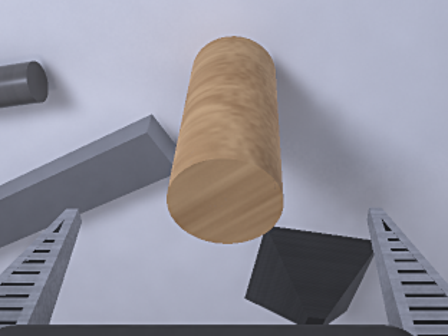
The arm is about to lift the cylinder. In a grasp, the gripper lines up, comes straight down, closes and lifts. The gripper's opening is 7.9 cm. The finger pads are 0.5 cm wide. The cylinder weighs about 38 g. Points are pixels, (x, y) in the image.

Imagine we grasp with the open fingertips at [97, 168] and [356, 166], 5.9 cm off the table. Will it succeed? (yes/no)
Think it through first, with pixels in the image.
Way in: clear.
The fingers overlap it by 1.5 cm from their tips.
Width at the pads: 3.2 cm
Once gripped, the pads press on it head-on.
Weight: about 38 g
Center of mass: [230, 128], 0.1 cm horizontally from the middle of where it's gripped
The pads can hold that.
Answer: yes
